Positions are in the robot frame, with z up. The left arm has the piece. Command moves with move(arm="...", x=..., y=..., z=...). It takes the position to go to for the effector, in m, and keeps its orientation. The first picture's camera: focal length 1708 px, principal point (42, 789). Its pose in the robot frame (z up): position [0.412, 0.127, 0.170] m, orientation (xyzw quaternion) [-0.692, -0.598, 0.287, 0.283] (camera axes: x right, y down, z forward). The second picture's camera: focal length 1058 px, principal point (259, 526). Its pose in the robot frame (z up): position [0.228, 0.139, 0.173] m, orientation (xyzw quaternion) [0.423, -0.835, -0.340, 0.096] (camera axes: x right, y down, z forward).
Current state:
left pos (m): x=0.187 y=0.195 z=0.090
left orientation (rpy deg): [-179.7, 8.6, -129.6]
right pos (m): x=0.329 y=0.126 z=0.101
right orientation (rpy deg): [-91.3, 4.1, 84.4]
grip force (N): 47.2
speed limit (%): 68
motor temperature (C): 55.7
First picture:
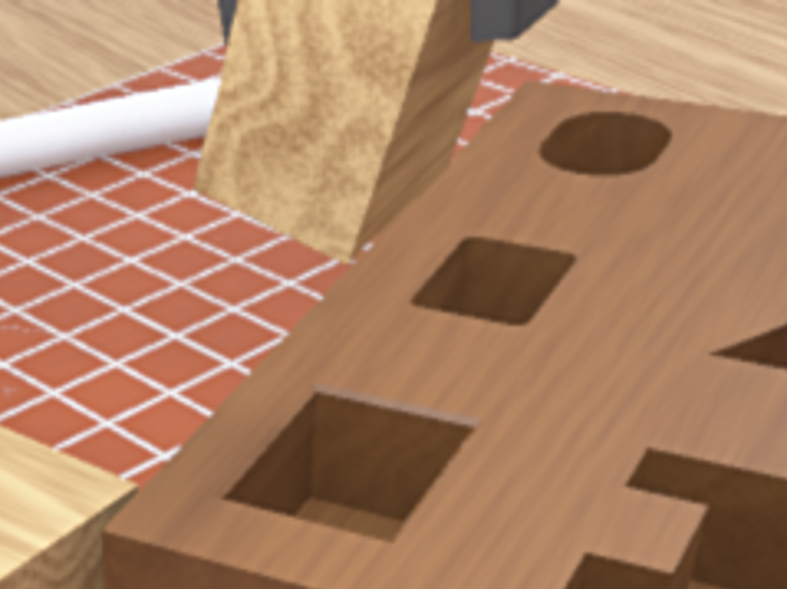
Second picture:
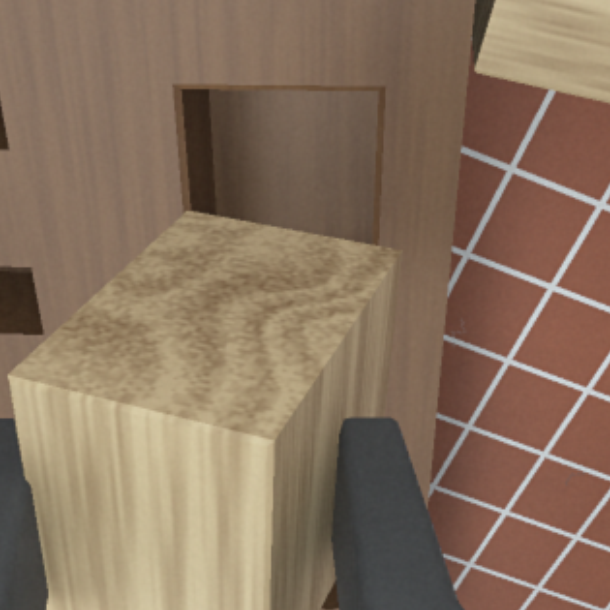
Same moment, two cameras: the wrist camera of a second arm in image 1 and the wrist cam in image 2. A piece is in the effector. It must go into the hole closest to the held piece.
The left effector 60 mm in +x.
move(arm="left", x=0.247, y=0.195, z=0.090)
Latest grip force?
47.2 N
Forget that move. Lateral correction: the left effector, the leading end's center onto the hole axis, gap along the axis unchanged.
move(arm="left", x=0.189, y=0.201, z=0.090)
